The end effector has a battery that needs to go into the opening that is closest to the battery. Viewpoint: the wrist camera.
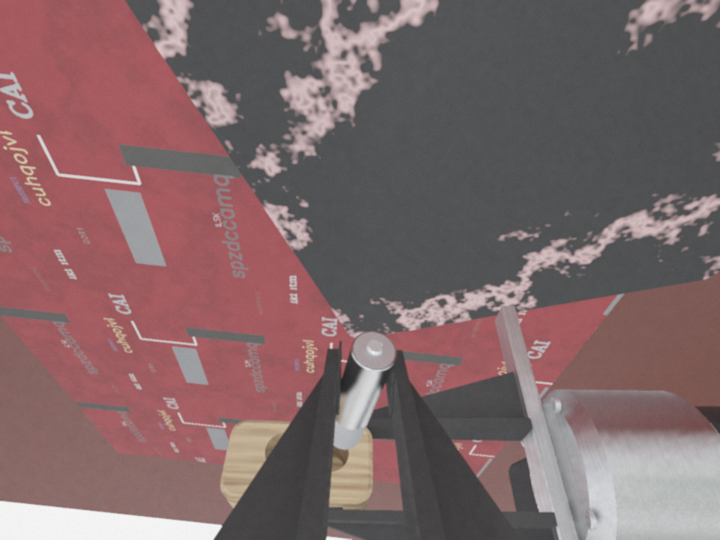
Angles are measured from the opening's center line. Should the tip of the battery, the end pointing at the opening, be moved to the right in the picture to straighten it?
Yes

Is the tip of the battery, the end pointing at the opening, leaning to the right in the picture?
No

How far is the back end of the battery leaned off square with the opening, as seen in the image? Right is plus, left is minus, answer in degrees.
6°

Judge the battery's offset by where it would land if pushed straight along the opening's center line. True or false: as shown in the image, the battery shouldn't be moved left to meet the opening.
False

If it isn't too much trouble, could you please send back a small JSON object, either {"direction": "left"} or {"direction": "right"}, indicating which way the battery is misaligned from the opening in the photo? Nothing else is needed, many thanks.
{"direction": "right"}

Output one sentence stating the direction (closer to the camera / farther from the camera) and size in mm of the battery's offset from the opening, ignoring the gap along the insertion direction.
The battery is 1 mm farther from the camera.

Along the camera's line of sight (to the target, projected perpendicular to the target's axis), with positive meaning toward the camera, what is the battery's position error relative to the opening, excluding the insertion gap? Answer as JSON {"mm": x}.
{"mm": -1}

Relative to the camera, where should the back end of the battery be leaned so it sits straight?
Toward the camera
